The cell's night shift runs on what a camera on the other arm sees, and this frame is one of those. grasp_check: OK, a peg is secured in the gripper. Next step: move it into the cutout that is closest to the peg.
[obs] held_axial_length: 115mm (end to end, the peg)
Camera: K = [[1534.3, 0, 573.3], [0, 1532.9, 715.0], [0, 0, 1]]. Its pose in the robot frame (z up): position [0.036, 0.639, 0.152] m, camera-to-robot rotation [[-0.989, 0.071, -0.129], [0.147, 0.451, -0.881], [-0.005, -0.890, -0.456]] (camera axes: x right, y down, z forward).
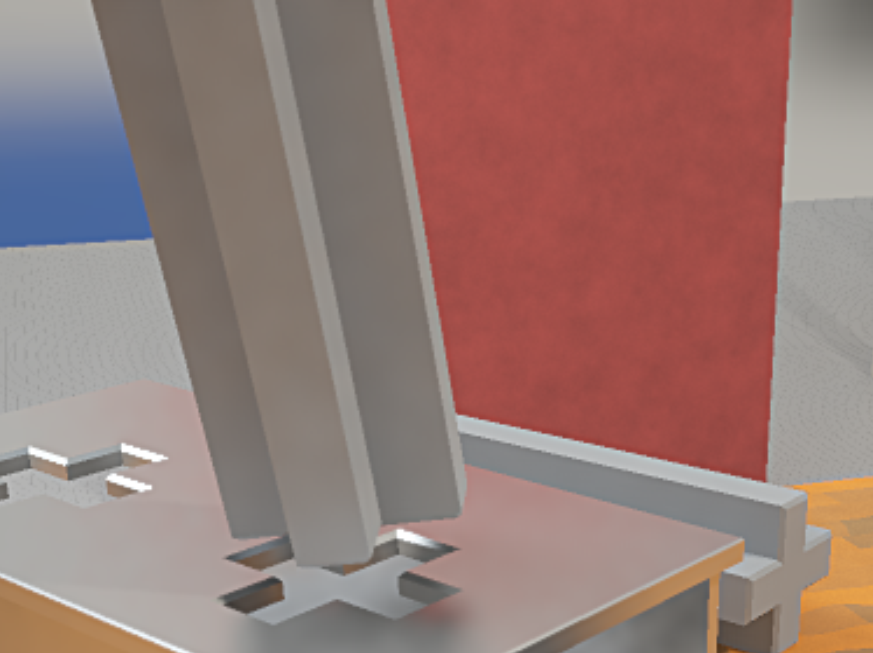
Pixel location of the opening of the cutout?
(340, 573)
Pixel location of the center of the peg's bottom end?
(352, 516)
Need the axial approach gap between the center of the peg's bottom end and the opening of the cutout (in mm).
7.9 mm
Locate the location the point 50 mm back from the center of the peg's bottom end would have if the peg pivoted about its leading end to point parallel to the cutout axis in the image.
(328, 198)
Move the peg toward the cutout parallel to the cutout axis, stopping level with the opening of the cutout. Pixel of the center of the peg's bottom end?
(355, 561)
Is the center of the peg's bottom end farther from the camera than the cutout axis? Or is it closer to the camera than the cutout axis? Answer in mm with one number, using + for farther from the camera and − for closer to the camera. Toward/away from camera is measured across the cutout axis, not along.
4.9
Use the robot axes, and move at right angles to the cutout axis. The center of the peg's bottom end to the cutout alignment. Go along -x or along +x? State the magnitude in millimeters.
+x, 2.7 mm
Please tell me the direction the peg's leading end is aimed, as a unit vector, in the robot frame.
[-0.13, -0.07, -0.99]
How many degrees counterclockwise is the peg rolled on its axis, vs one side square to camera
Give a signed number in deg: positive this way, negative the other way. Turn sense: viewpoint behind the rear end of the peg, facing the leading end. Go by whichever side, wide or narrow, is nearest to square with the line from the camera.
-13
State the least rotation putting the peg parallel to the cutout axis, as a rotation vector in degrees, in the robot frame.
[4, -7, 0]
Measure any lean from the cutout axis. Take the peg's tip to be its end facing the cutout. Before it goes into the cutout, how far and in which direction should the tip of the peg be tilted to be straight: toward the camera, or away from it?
4° toward the camera
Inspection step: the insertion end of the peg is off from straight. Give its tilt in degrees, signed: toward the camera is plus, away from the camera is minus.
-4°
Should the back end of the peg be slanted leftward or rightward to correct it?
It should be slanted rightward.
